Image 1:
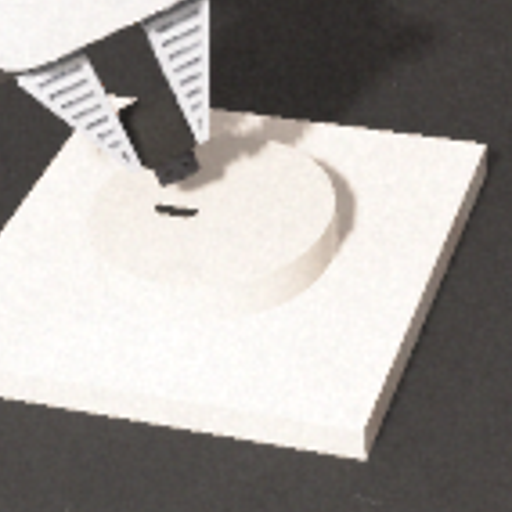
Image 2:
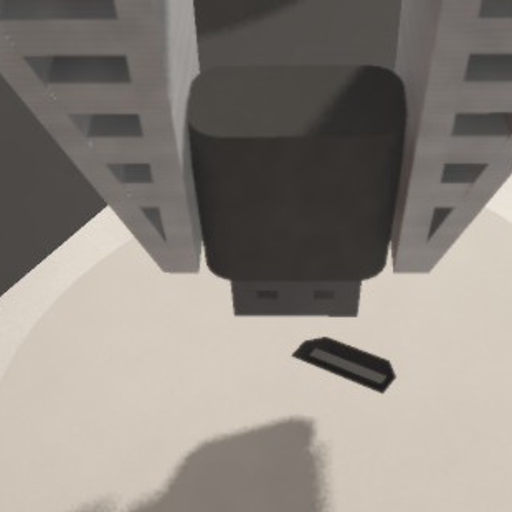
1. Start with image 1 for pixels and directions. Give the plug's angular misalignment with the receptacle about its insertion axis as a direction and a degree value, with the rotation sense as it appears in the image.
anticlockwise 36 deg
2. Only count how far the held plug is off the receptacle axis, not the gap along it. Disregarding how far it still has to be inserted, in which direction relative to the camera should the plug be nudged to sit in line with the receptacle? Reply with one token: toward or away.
toward
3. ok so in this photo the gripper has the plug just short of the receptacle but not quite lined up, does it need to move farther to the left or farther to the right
farther to the left
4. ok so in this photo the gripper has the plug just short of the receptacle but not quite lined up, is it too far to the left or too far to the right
too far to the right
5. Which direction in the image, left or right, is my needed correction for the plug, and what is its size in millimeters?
Left, 4 mm
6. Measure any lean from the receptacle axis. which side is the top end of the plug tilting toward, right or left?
left
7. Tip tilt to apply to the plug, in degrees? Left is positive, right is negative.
+15°
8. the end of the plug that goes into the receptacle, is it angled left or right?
right
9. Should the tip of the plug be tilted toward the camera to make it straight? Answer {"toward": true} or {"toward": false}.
{"toward": false}
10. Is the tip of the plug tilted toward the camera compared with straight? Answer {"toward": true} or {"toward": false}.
{"toward": true}
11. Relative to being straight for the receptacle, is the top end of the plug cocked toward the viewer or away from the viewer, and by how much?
Away from the viewer, 8°
